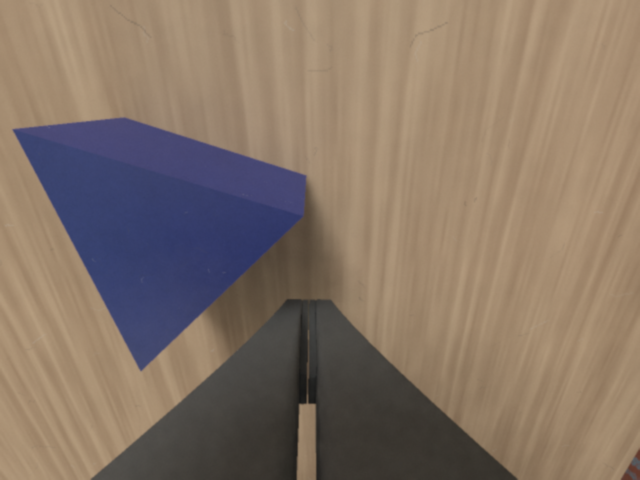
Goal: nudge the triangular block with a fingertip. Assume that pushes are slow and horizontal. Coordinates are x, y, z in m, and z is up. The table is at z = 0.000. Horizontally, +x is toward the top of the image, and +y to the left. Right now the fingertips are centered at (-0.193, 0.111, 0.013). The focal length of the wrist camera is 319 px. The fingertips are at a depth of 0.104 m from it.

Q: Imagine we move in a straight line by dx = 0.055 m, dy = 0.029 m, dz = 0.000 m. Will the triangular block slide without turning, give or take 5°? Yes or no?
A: No
